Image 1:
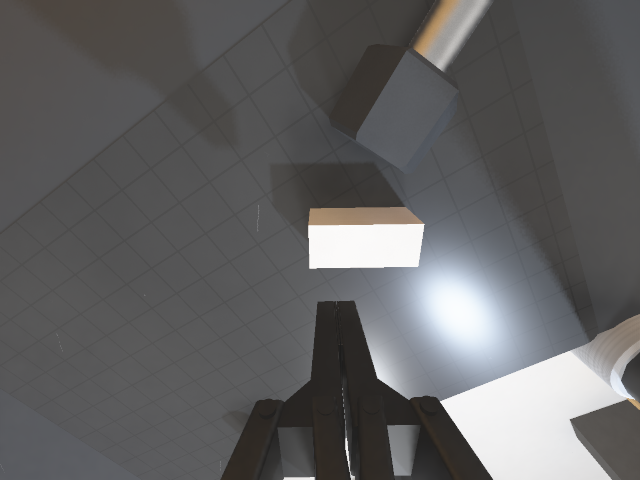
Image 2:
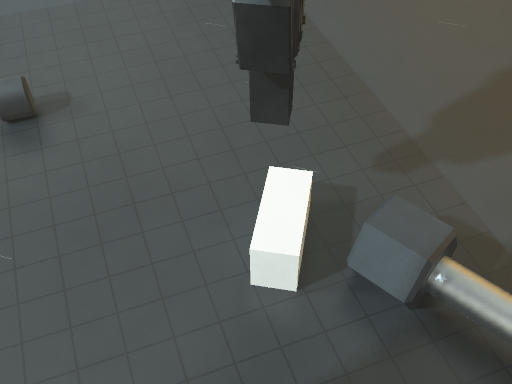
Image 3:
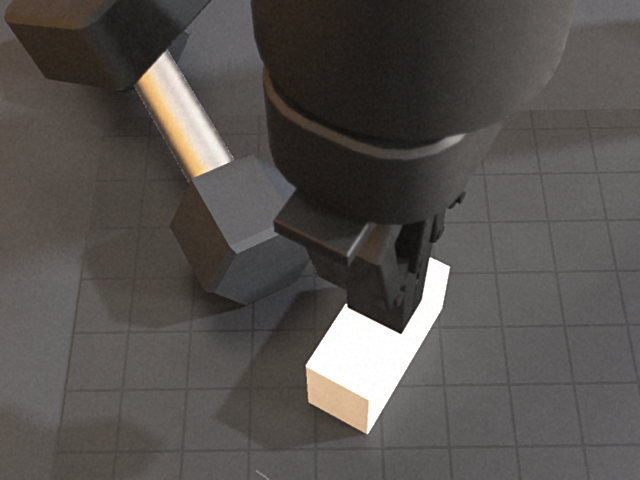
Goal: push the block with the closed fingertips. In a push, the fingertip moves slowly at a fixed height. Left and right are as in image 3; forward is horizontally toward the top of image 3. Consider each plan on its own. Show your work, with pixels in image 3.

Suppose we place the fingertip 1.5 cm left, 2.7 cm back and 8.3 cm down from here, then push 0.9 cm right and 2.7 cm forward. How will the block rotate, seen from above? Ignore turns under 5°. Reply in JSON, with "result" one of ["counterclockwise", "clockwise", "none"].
Center of mass: (378, 335)
Path: (341, 457) to (361, 395)
The line of the push goes through the center of mass.
That leaves almost no lever to turn it.
Answer: {"result": "none"}

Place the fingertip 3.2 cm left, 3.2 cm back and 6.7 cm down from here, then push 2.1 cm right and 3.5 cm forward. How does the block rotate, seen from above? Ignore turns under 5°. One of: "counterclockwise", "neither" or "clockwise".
Center of mass: (378, 335)
Path: (298, 457) to (349, 374)
The line of the push goes through the center of mass.
That leaves almost no lever to turn it.
Answer: neither
